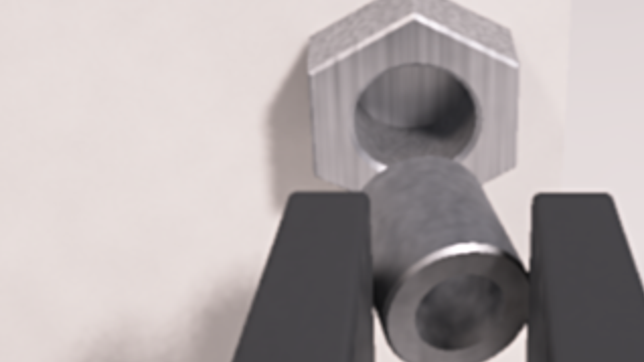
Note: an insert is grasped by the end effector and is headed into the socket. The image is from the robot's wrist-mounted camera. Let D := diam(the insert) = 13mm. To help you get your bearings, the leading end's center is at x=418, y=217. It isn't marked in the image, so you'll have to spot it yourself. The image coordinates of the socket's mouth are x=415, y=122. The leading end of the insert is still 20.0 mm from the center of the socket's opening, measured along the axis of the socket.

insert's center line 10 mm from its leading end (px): x=446, y=282
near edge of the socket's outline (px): x=409, y=68
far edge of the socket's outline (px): x=420, y=174
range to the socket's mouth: 13.3 cm
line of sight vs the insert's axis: 37°
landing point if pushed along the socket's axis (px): x=406, y=107
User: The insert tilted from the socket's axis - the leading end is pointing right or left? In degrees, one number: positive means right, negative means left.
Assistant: -11
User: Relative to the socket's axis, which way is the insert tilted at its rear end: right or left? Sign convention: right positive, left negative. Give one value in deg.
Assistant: 11
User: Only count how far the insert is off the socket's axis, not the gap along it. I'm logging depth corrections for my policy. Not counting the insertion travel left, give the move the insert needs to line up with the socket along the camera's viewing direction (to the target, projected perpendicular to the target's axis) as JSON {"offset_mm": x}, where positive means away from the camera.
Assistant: {"offset_mm": 1.9}
